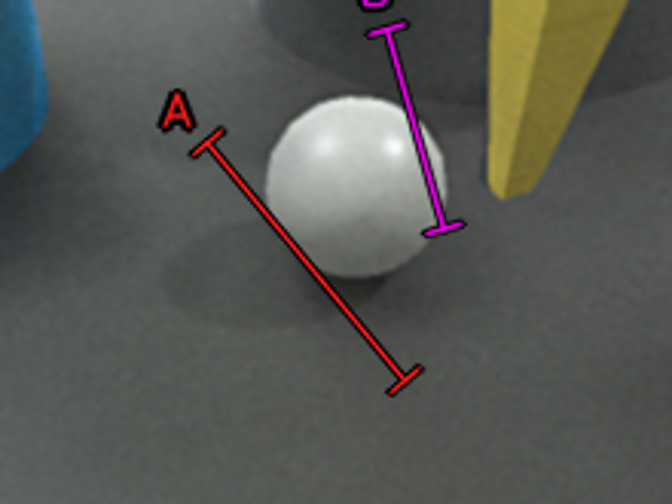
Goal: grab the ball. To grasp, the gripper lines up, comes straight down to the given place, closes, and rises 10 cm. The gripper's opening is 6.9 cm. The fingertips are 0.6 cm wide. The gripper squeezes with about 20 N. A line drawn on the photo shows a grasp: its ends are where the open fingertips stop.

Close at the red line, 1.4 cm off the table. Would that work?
No.
